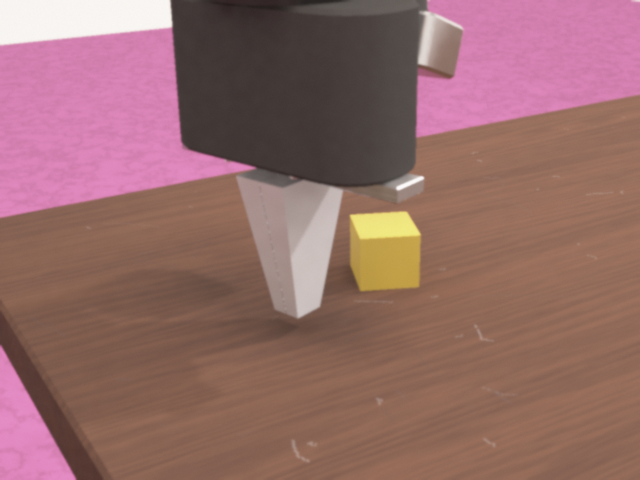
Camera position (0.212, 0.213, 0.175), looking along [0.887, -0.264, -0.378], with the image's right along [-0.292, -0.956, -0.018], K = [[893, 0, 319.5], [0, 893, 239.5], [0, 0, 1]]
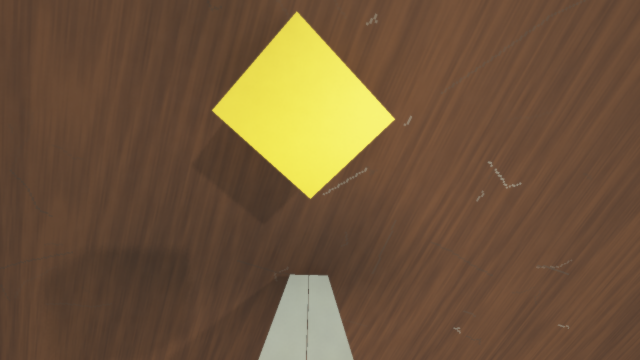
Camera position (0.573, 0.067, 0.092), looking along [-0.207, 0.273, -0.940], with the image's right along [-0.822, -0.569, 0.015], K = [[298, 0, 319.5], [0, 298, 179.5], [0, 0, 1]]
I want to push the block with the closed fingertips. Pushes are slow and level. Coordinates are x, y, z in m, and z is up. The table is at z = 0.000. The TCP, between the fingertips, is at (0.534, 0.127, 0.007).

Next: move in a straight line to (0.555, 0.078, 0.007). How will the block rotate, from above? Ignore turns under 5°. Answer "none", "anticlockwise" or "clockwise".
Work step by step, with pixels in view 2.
The push goes from (308, 289) to (343, 141).
In view 2, it goes mostly up.
The center of mass is at (305, 108).
The push's line passes right of the center of mass.
Pushing up, right of the center of mass, turns it counterclockwise.
Answer: anticlockwise
